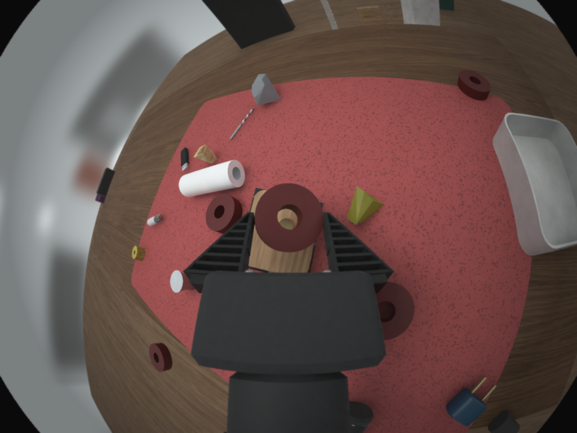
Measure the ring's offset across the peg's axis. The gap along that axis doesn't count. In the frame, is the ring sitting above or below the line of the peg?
Above
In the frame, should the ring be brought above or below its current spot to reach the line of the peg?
Below
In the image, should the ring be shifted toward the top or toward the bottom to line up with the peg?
Toward the bottom
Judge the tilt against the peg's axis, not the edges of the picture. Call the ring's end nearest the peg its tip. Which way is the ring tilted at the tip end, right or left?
Left
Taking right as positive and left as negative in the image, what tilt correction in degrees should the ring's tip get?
6°
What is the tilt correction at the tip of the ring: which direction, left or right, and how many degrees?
Right, 6°
